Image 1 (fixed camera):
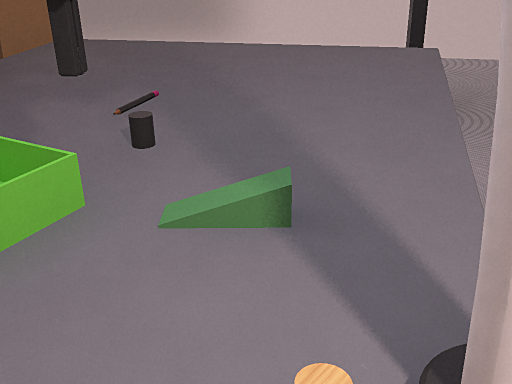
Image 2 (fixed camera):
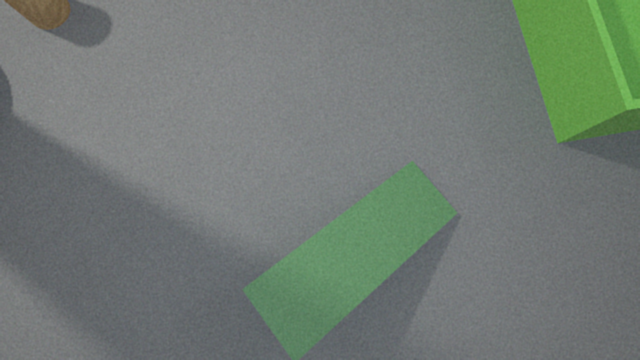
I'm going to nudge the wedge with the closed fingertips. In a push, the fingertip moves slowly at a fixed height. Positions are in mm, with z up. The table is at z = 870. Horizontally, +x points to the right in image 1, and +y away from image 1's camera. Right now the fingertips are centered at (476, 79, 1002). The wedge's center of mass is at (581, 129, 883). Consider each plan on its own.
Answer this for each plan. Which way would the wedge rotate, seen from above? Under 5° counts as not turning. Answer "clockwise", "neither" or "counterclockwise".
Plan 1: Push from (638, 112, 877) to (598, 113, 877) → clockwise
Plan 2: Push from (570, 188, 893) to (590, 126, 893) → clockwise
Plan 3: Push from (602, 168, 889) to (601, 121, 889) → clockwise
